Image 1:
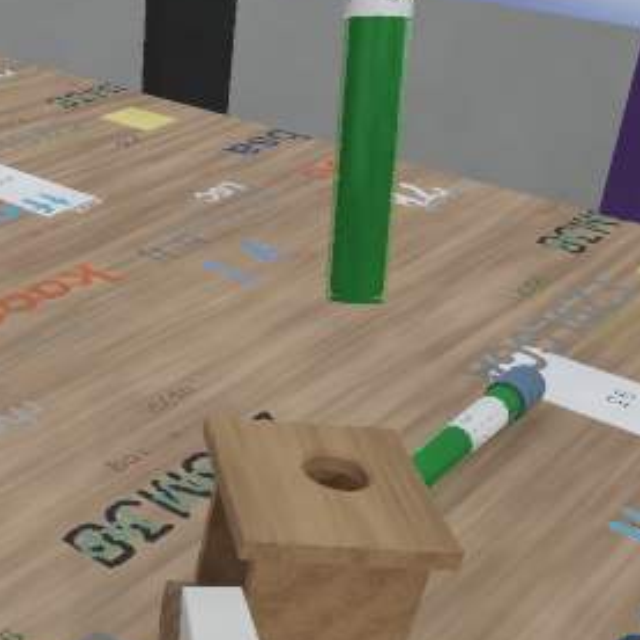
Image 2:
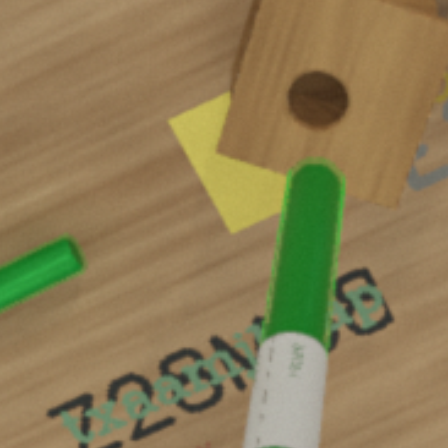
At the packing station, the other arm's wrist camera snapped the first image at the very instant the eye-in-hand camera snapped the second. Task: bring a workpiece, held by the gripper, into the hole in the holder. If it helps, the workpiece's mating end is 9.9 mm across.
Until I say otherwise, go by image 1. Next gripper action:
Swing the workpiece's rear end 9.8 degrees right and 15.0 degrees closer to the camera, pivoting on its tip. Move the workpiece 4.1 mm right and 2.7 mm closer to the camera. Then push it straight in.

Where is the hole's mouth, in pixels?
(336, 469)

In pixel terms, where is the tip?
(355, 300)

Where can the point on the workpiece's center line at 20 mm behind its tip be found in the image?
(365, 174)

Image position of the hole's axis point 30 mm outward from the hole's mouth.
(379, 312)

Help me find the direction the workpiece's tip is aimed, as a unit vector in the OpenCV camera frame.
[-0.02, 0.97, 0.22]

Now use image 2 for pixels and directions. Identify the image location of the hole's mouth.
(317, 102)

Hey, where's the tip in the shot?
(316, 178)

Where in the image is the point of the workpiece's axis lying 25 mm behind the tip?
(303, 275)

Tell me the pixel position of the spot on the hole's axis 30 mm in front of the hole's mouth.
(307, 152)

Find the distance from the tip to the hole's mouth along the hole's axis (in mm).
30.0

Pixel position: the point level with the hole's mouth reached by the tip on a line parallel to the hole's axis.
(325, 126)

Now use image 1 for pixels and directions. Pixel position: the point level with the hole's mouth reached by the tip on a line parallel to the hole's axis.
(315, 455)
